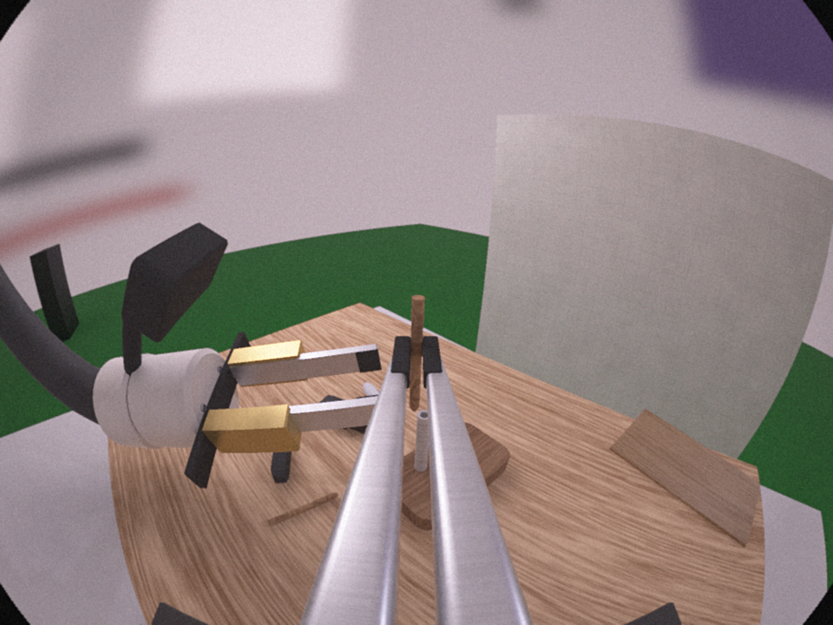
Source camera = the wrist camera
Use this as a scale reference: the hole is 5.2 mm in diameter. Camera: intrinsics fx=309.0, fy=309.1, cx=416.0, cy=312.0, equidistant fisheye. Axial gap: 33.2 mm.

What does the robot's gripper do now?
Shift the held workpiece 0.005 m right and 0.033 m farther from the camera. Then slide it straight in.
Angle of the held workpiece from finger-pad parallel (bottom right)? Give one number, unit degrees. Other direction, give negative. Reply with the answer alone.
-1.7
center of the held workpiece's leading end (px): (414, 410)
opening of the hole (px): (424, 414)
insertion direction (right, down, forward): [-0.03, 0.91, 0.41]
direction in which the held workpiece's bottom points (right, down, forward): [-0.03, 0.90, 0.43]
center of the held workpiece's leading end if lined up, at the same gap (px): (427, 370)
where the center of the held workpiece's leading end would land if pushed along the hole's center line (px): (412, 455)
